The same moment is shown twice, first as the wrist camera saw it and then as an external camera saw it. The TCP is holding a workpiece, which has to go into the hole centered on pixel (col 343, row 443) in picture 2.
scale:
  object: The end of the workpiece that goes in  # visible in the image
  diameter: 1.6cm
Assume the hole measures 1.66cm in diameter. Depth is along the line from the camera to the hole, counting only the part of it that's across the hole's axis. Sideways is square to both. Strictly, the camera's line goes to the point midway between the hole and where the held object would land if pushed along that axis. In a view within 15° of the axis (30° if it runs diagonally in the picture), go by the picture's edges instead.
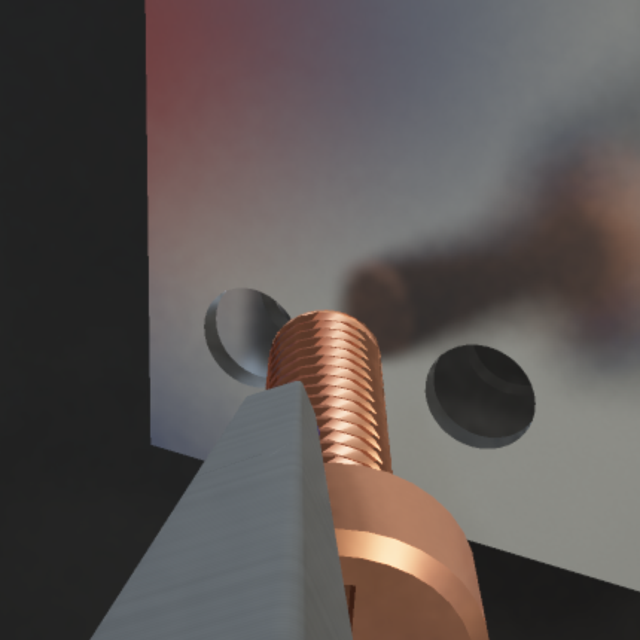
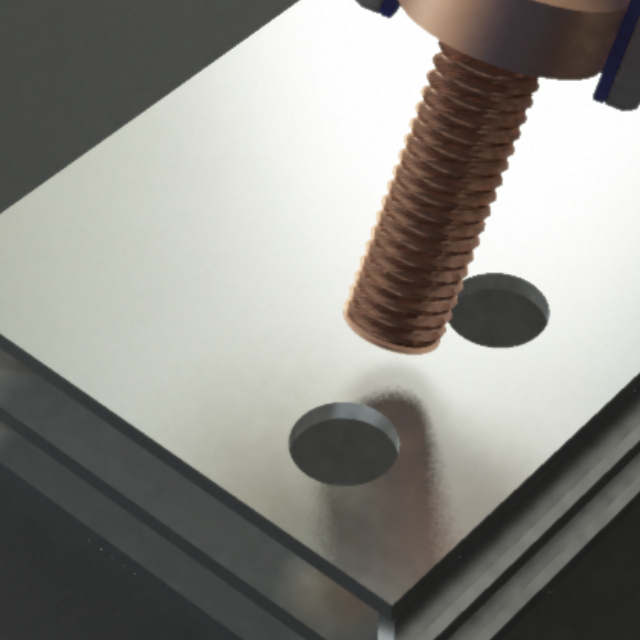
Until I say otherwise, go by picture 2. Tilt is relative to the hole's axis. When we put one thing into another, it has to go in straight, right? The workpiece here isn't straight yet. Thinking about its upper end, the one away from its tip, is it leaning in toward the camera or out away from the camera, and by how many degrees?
Out away from the camera, 19 degrees.

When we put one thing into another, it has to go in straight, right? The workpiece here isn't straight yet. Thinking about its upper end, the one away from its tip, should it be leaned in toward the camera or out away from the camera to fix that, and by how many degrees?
In toward the camera, 19 degrees.

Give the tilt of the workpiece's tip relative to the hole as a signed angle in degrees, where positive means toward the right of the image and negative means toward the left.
-16°

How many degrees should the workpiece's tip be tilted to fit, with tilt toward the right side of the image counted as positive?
16°

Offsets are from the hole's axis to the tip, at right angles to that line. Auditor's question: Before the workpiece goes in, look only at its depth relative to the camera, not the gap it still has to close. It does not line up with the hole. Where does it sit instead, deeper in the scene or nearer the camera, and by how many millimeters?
Deeper in the scene, 15.5 mm

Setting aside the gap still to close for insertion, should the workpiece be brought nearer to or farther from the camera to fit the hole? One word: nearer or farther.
nearer

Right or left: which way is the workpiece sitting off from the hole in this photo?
right

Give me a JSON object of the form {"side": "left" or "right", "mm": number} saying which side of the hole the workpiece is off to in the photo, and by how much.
{"side": "right", "mm": 6.4}
